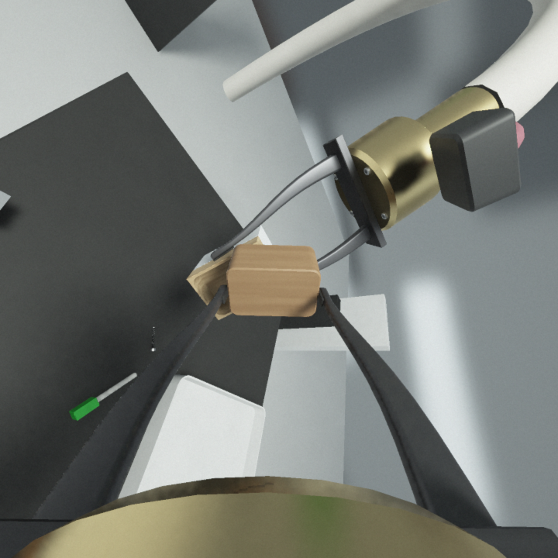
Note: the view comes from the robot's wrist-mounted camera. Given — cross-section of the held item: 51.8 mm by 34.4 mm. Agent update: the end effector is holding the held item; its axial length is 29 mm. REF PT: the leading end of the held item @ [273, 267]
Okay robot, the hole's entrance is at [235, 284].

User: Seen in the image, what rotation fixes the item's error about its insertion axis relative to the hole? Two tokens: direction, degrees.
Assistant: anticlockwise 30

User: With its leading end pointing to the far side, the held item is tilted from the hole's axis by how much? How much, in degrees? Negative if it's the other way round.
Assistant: -9

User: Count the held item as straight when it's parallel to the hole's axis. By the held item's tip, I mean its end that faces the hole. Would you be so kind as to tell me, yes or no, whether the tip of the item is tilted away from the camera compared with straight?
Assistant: No

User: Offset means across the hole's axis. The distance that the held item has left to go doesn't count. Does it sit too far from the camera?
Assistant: No.

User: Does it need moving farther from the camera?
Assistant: Yes.

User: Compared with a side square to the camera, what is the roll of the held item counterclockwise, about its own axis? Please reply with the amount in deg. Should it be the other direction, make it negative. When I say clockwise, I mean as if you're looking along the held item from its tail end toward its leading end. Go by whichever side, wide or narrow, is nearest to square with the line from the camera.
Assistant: 0

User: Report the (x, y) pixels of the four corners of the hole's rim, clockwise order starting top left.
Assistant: [190, 280], [255, 246], [280, 288], [218, 317]

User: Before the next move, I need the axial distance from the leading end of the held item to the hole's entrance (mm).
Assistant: 2.7 mm

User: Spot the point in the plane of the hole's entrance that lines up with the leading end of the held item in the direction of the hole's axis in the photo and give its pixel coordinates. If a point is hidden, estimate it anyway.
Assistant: [273, 266]

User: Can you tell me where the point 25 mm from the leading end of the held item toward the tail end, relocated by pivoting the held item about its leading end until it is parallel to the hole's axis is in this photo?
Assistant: [273, 284]
